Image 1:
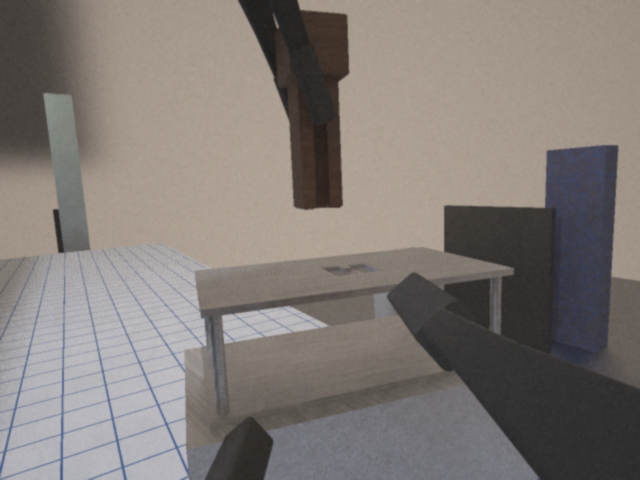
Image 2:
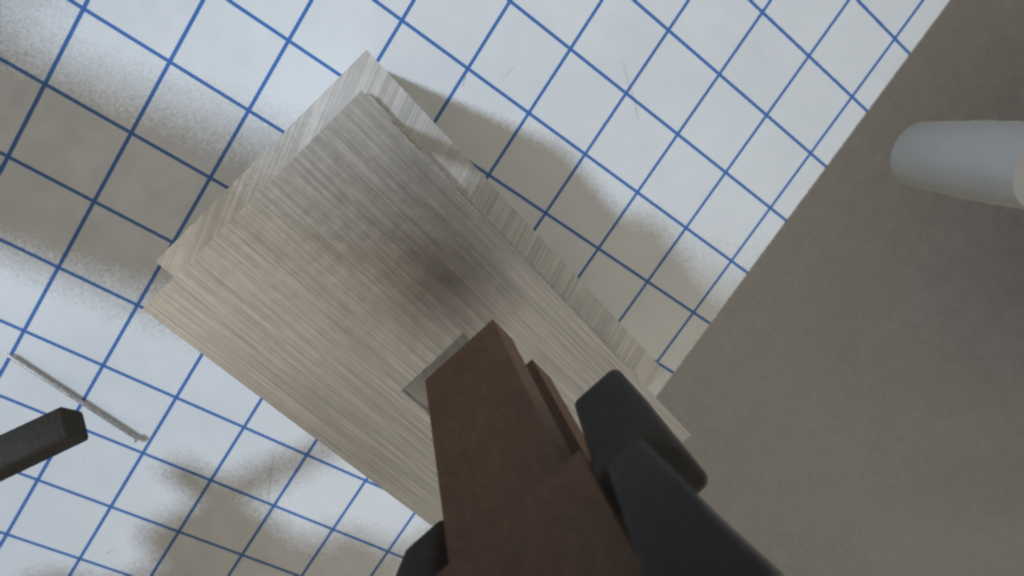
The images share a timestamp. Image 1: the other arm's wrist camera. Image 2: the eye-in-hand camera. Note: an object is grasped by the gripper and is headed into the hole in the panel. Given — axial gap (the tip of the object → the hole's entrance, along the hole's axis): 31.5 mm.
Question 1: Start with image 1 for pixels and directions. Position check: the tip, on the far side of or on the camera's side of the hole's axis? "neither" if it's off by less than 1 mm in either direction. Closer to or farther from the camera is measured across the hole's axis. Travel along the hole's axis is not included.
far side

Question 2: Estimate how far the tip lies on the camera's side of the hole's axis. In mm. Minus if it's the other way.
-10

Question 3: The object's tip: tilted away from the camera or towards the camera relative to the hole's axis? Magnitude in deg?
0°

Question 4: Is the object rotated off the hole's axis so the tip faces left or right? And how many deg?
0°

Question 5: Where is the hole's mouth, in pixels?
(351, 268)

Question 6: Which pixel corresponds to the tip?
(317, 208)

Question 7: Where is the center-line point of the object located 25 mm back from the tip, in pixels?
(315, 160)

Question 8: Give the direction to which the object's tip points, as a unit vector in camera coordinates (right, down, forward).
[0.04, 0.99, 0.14]

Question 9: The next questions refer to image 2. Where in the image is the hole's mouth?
(461, 389)

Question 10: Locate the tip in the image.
(488, 376)

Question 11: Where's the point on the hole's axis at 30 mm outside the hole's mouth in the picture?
(475, 444)

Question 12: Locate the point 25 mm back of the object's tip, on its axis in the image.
(507, 431)

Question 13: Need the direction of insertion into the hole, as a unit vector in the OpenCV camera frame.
[-0.19, -0.29, 0.94]

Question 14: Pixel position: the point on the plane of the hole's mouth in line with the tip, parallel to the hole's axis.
(471, 328)

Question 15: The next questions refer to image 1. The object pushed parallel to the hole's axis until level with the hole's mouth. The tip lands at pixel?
(320, 265)
